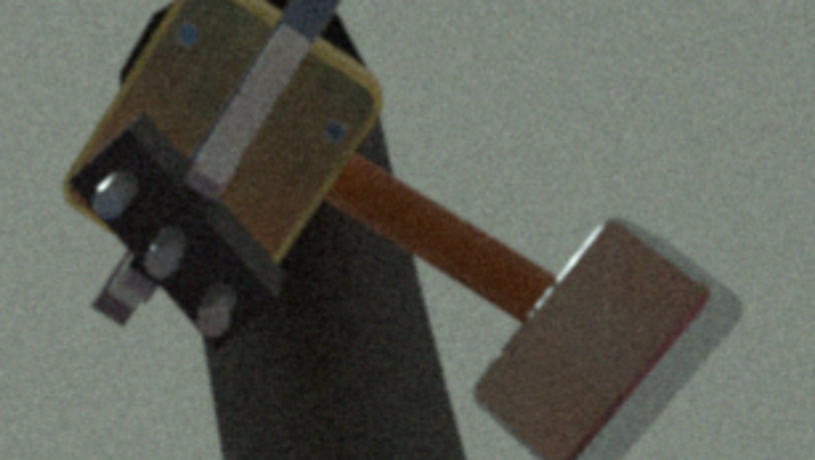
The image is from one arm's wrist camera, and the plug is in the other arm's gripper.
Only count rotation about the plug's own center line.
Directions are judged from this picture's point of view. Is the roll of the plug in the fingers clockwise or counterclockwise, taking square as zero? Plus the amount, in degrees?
16° clockwise
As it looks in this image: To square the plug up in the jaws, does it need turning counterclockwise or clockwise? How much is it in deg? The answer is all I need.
16° counterclockwise
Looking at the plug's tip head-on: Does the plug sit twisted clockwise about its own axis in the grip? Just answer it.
yes
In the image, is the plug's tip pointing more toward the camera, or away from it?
toward
